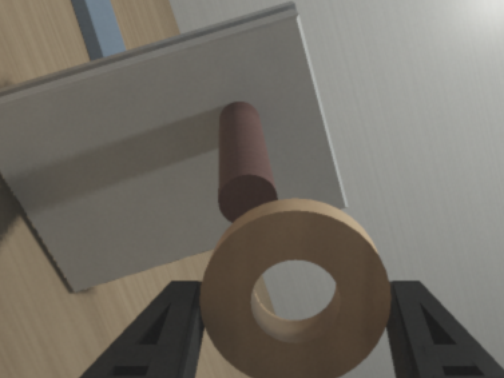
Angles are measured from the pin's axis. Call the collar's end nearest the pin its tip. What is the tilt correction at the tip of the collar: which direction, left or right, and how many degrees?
Left, 6°

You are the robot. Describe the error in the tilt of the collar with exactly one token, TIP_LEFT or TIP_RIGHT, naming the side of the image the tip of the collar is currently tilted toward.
TIP_RIGHT

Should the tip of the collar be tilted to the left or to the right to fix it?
The tip should be tilted to the left.

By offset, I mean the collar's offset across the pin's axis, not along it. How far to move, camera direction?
11 mm toward the camera.

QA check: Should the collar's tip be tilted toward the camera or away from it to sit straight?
The tip should be tilted 14° toward the camera.

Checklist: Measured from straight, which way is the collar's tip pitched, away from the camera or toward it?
The tip is pitched 14° away from the camera.

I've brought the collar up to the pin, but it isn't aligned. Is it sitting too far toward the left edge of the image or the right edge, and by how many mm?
The right edge, 6 mm

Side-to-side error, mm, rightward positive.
6 mm

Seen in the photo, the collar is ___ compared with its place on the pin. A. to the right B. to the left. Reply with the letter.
A
